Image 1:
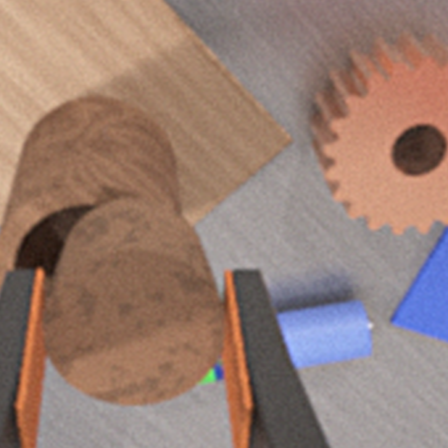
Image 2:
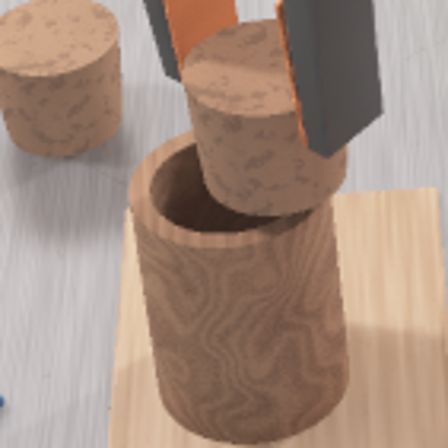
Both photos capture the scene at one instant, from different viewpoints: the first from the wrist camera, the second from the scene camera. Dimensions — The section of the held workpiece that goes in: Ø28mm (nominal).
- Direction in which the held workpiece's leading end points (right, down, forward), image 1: [-0.03, -0.50, 0.86]
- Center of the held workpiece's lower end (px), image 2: (275, 171)
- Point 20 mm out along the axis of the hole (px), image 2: (217, 94)
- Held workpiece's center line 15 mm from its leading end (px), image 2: (269, 103)

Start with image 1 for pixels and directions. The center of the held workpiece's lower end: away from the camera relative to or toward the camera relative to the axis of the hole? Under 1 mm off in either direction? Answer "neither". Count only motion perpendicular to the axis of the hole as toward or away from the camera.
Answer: Toward

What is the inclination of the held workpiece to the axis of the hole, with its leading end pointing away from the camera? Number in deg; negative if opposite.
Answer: 1

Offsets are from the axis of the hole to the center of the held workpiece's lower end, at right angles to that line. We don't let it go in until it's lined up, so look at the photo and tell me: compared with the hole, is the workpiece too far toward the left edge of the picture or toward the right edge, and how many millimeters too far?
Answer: Toward the right edge, 7.9 mm

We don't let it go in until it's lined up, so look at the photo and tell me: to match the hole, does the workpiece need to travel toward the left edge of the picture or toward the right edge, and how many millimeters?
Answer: Toward the left edge, 7.9 mm
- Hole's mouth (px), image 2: (228, 183)
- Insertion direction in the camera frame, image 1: [-0.03, -0.52, 0.85]
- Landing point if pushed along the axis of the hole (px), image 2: (277, 188)
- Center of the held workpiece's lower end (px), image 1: (133, 262)
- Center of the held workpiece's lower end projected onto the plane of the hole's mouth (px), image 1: (133, 252)
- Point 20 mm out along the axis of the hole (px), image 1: (86, 333)
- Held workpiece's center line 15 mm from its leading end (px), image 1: (134, 305)
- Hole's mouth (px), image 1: (90, 273)
